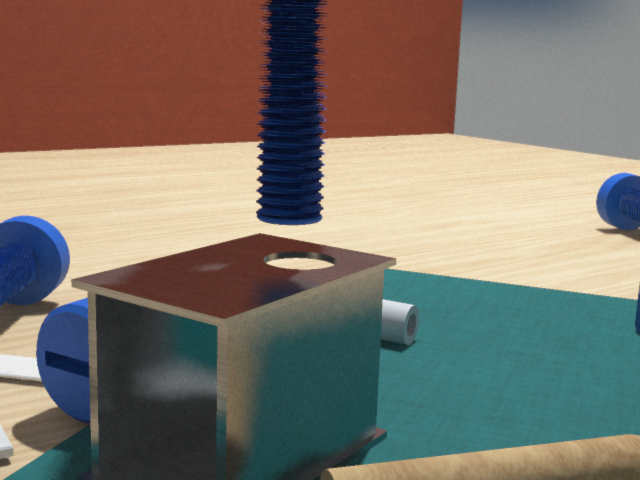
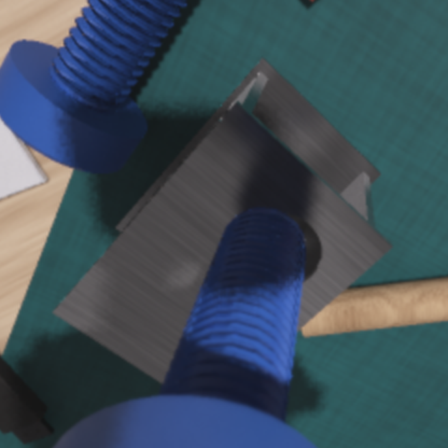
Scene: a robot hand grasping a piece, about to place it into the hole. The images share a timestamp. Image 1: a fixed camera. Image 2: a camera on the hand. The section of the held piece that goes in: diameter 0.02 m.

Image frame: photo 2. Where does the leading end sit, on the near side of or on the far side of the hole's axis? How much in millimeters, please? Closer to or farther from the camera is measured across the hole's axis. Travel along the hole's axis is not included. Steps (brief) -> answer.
Photo 2: leading end at (265, 244), hole at (280, 251)
Photo 1: leading end at (289, 219), hole at (300, 260)
Let g be the gap along the axis, d the offset away from photo 2's camera, and s the offset to the right in photo 2
s ≈ -4.0 mm
In photo 2 it looks -0.8 mm out along the axis: 0.45 g + 0.89 d + 0.02 s = -0.8
In photo 1 it looks 11.9 mm out along the axis: 0.97 g - 0.24 d - 0.02 s = 11.9
Solving: g = 10.7 mm, d = -6.2 mm
Final answer: near side, 6.2 mm
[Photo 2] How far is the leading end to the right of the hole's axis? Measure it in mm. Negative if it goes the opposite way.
-4.0
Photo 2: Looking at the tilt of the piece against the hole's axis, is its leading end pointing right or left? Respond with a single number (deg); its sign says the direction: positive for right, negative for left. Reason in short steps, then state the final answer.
Leading end at (265, 244)
50 mm back along its center line: (231, 375)
If it were straight, that would be at (233, 376)
The difference has a component of 2.3 px left
At about 6.1 px/mm, that's 2.3 / 6.1 = 0.4 mm
Its back end leans asin(0.4 / 50) = 0° that way
Final answer: 0
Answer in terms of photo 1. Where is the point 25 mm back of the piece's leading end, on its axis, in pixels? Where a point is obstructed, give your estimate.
(291, 133)
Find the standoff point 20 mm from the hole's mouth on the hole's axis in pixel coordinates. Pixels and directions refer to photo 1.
(302, 191)
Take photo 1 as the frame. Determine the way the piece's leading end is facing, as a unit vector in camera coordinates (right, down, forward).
[-0.03, 0.98, 0.22]
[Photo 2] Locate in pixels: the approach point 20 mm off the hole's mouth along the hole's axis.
(273, 290)
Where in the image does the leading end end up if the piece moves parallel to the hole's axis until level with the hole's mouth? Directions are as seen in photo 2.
(269, 226)
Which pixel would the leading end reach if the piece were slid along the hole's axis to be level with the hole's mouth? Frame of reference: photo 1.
(288, 254)
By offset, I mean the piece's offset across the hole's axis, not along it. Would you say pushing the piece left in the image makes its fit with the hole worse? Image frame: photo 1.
Yes
